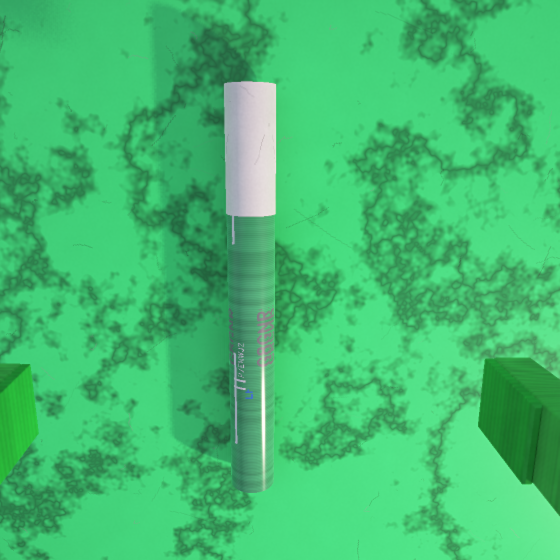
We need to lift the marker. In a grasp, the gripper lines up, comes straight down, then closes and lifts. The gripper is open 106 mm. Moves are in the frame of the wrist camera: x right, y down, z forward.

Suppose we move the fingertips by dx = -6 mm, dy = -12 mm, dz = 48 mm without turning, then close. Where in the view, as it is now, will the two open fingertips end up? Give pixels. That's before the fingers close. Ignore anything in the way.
(84, 328) and (408, 325)

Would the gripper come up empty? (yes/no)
yes

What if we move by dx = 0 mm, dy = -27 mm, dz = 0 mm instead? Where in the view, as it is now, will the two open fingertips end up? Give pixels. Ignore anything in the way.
(35, 282) and (480, 279)

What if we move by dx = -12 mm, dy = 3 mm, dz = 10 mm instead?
(5, 401) and (419, 395)

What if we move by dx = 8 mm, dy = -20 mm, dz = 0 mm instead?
(70, 314) and (514, 310)

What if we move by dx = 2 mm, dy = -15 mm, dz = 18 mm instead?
(71, 327) and (462, 324)
